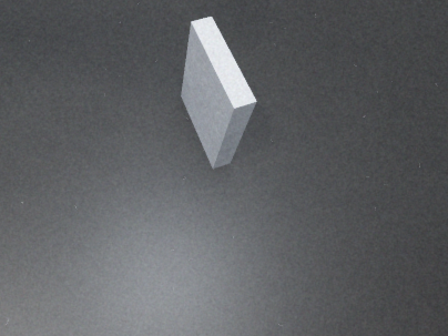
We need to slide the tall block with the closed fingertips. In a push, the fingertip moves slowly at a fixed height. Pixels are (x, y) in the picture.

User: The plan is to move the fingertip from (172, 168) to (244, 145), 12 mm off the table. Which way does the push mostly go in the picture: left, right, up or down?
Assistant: right

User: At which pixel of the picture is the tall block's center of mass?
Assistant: (212, 98)

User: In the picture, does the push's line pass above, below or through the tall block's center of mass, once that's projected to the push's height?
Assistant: Below it

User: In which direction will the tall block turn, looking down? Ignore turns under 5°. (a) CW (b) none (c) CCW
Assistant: c
